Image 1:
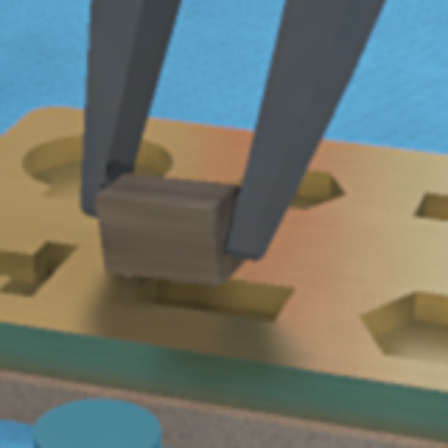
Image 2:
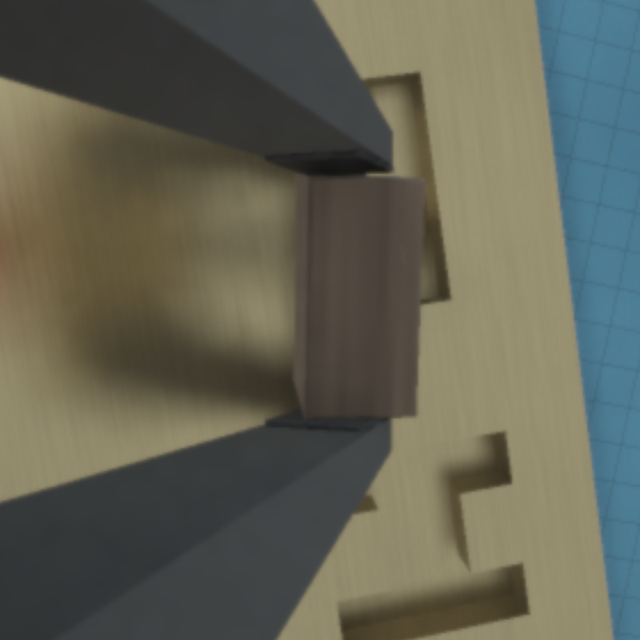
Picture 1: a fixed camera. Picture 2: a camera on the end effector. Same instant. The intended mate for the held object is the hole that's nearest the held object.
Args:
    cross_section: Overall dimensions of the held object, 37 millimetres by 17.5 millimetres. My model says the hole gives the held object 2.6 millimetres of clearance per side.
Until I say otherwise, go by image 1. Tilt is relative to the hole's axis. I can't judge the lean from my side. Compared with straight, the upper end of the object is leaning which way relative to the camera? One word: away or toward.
away

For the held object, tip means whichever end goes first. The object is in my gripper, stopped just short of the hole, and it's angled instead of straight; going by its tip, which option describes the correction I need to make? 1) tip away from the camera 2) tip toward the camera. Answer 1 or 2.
1

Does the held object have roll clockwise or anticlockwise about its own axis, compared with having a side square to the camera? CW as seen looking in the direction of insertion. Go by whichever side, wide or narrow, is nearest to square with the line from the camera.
Clockwise

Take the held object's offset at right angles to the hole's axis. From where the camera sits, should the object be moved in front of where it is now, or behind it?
in front

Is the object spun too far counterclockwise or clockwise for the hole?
Clockwise

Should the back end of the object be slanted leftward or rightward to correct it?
It should be slanted rightward.

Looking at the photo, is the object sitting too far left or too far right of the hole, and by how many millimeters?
Too far left, 10.7 mm

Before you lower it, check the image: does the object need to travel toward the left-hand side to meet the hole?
No

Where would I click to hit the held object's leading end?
[176, 268]

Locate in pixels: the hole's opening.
[213, 294]

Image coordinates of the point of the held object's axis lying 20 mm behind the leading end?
[168, 202]

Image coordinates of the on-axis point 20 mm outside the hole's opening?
[213, 228]

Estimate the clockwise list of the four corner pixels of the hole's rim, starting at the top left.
[156, 267], [296, 288], [274, 322], [129, 300]

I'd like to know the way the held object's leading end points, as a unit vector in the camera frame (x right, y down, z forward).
[0.08, 0.85, 0.52]

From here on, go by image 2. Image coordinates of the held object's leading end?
[343, 278]

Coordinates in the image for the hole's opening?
[376, 195]

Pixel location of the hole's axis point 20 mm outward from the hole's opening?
[396, 188]

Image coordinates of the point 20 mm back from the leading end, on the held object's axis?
[361, 297]

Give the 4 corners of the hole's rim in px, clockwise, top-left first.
[297, 86], [420, 71], [451, 300], [332, 319]

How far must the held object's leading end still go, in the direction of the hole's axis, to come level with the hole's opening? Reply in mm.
2.1 mm

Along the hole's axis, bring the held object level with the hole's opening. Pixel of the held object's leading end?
[342, 278]

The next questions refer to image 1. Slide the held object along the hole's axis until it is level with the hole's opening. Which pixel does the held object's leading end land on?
[176, 275]

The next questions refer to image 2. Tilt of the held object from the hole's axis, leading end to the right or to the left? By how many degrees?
Left, 1 degree
